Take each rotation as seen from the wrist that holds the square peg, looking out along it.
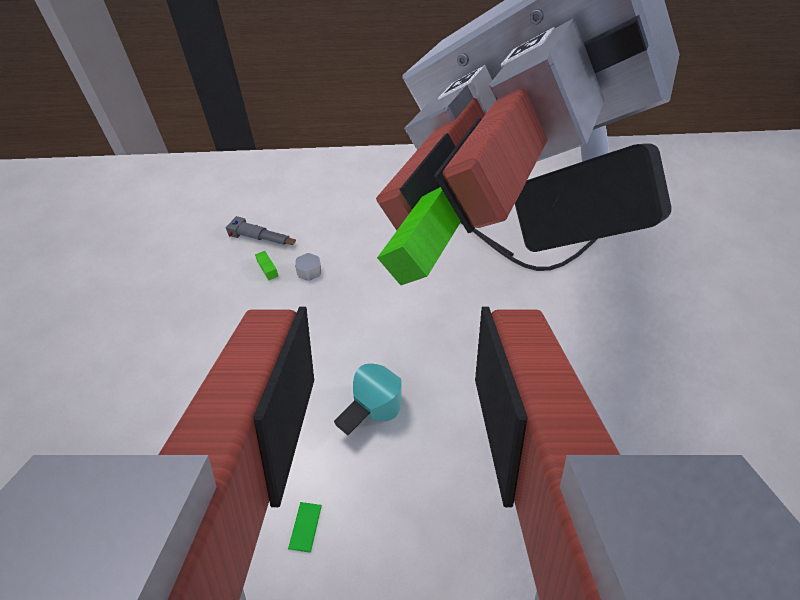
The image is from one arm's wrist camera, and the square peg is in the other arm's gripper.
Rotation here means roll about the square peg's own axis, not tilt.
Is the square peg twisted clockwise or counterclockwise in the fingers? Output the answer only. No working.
Clockwise
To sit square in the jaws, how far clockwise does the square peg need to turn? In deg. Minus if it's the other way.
-6
